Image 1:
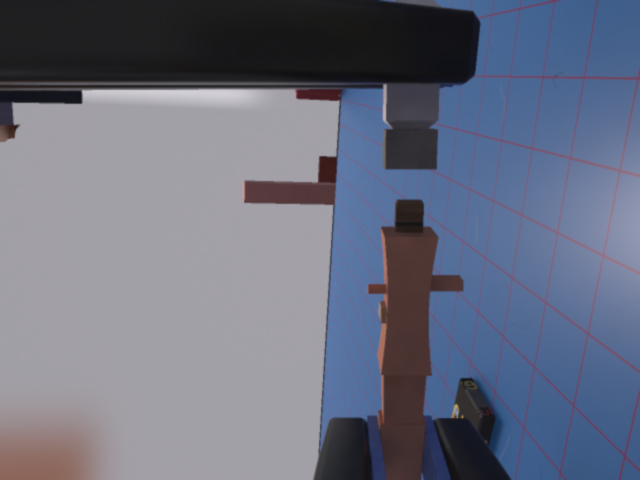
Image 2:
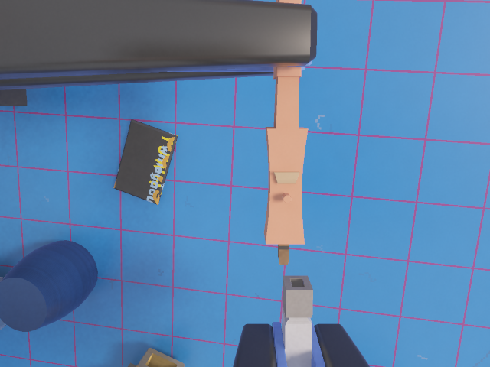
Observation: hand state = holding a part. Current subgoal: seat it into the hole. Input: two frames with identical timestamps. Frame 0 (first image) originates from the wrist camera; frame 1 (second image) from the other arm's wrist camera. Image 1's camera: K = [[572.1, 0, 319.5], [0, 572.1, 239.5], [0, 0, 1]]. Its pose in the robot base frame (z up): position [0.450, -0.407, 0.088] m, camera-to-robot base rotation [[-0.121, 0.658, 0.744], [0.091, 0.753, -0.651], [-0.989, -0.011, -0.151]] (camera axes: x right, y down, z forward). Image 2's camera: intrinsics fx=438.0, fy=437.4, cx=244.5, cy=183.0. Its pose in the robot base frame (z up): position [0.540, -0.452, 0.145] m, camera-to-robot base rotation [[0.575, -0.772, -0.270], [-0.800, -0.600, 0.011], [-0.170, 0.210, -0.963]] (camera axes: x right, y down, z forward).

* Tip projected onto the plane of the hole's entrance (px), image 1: (410, 169)
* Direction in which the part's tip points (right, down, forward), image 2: [0.00, 0.99, 0.17]
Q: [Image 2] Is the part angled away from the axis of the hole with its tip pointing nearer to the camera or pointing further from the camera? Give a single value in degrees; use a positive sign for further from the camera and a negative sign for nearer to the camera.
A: 1
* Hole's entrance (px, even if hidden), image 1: (408, 167)
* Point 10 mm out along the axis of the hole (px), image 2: (298, 235)
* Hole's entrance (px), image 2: (297, 282)
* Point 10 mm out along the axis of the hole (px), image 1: (407, 231)
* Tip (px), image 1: (409, 200)
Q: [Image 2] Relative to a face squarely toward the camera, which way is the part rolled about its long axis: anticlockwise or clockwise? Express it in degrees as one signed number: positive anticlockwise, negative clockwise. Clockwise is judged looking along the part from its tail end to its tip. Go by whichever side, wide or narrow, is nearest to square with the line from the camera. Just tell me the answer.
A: 5
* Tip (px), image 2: (282, 261)
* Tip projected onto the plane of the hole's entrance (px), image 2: (282, 282)
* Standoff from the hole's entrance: 4.6 mm
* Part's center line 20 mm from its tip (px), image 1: (405, 325)
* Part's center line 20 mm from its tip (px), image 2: (284, 163)
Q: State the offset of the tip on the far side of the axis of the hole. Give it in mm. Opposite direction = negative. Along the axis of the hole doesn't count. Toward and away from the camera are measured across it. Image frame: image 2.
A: -0.5
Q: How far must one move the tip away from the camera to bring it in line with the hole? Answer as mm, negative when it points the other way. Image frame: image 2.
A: 0.5
